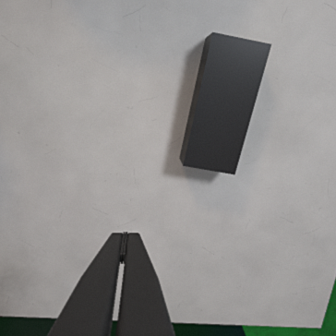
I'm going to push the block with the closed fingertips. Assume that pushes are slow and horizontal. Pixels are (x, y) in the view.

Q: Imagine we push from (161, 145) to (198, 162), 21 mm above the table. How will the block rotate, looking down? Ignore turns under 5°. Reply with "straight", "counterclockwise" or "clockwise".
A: counterclockwise
